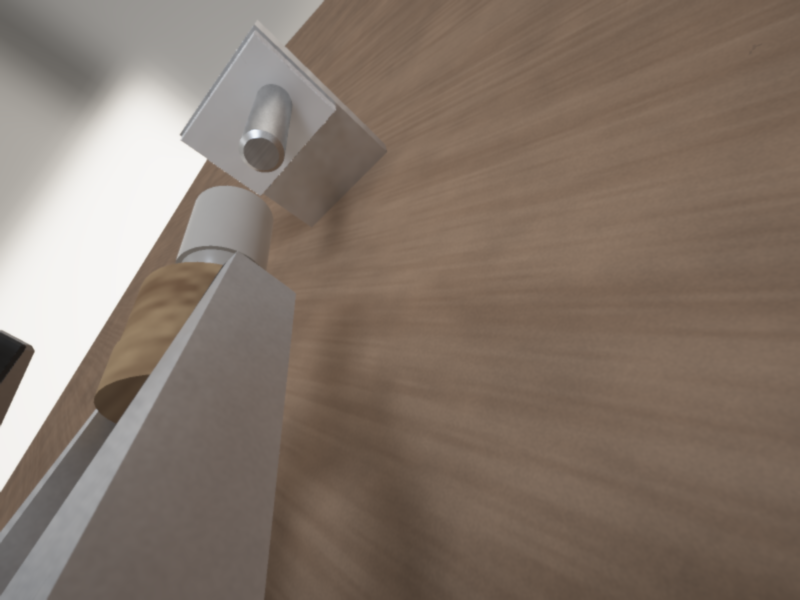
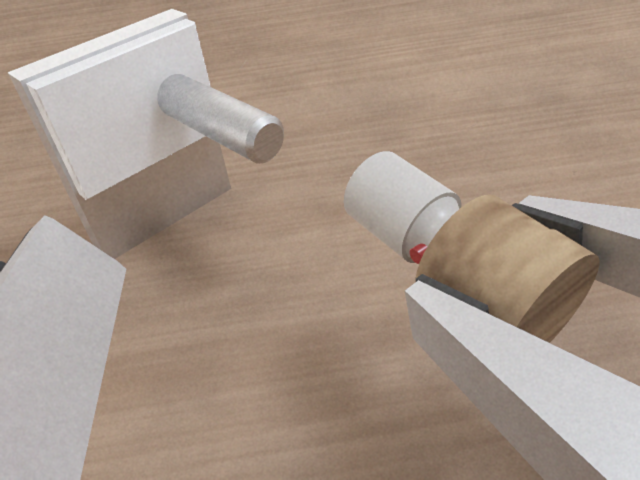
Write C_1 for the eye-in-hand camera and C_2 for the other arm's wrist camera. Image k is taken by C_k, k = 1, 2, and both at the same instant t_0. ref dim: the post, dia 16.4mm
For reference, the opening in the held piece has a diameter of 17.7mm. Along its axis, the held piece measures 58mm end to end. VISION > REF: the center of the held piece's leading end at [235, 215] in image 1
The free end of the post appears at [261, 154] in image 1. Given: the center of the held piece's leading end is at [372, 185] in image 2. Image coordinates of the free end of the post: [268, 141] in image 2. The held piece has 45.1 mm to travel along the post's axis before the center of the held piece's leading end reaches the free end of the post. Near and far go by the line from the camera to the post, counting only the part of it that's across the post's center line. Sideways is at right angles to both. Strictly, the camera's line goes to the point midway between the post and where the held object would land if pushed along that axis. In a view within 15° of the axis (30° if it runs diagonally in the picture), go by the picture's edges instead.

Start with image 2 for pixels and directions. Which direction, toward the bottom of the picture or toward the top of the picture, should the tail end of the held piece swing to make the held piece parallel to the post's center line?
up
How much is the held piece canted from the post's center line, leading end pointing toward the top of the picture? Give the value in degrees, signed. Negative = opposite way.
8
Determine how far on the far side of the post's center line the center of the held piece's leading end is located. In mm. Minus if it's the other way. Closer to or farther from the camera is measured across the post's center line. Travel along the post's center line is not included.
-2
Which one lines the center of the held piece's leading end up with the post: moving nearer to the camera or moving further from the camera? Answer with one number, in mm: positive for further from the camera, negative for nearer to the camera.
2
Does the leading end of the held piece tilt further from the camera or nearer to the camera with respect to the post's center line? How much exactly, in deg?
further, 2°
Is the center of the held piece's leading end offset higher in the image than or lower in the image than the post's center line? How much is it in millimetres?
higher, 2 mm
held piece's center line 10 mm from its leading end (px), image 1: [229, 240]
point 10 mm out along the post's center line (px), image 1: [258, 166]
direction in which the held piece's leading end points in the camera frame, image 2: [-0.61, -0.54, 0.59]
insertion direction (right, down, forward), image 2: [-0.69, -0.42, 0.58]
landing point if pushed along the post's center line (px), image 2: [267, 133]
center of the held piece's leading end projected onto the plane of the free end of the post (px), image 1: [254, 148]
